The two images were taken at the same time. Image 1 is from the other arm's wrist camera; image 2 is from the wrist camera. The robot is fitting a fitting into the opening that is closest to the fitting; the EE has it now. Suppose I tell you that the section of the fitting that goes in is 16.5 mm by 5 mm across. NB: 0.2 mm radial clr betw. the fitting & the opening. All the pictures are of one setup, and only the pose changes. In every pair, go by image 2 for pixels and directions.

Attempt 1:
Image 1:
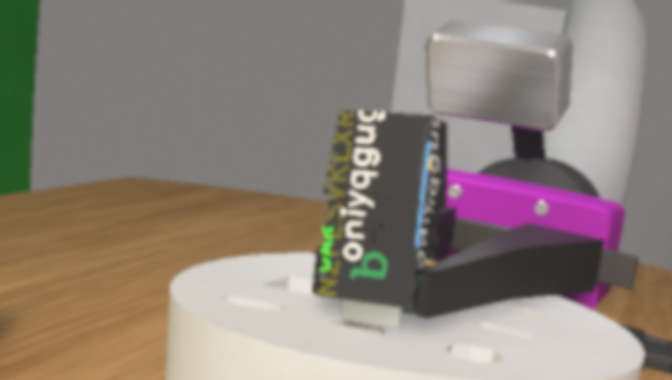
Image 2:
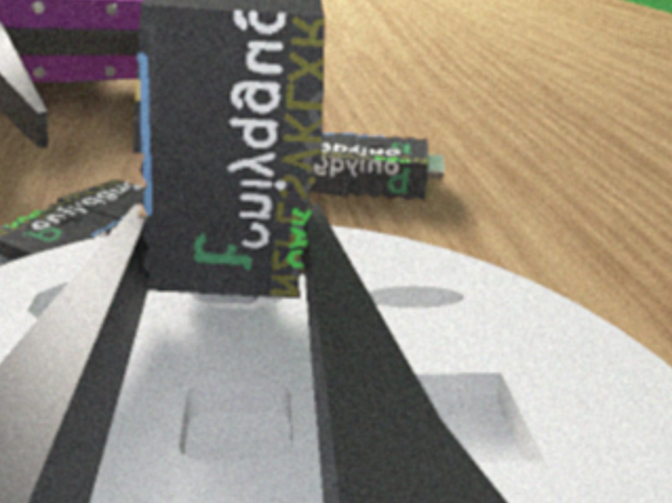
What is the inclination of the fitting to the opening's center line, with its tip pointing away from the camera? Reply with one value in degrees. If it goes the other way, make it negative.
8

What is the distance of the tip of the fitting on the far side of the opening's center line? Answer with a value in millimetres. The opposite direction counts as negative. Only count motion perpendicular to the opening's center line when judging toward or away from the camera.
-0.1

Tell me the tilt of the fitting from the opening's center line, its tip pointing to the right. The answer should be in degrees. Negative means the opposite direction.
-4

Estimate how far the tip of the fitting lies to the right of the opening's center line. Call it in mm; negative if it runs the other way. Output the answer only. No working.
-3.3

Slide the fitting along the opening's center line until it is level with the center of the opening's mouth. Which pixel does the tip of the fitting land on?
[224, 300]

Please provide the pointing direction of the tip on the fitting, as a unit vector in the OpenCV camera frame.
[-0.07, 0.85, 0.53]

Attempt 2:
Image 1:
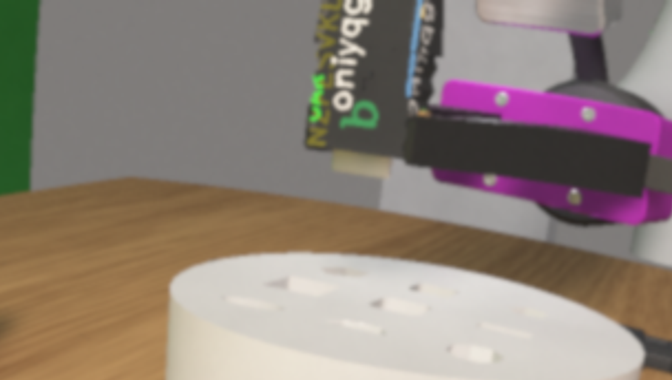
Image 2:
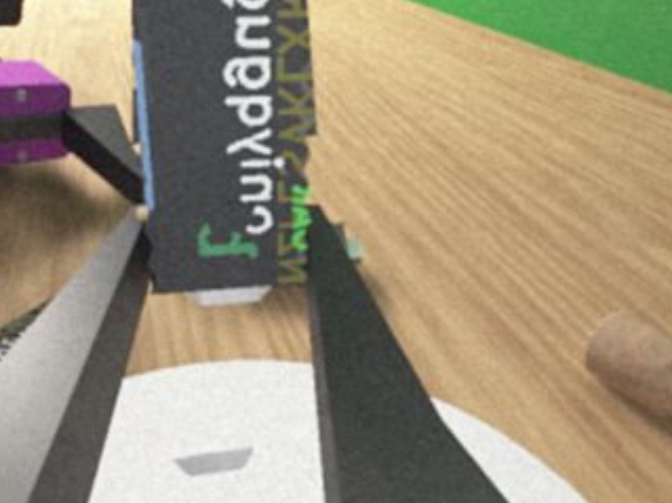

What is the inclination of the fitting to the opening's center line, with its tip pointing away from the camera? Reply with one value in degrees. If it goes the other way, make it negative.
0

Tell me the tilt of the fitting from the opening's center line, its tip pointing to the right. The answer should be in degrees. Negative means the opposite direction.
0

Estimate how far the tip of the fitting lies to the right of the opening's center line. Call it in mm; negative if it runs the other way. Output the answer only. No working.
4.1

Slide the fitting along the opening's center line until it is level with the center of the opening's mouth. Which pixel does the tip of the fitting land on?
[235, 461]

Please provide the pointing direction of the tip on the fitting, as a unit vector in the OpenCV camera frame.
[0.00, 0.91, 0.41]
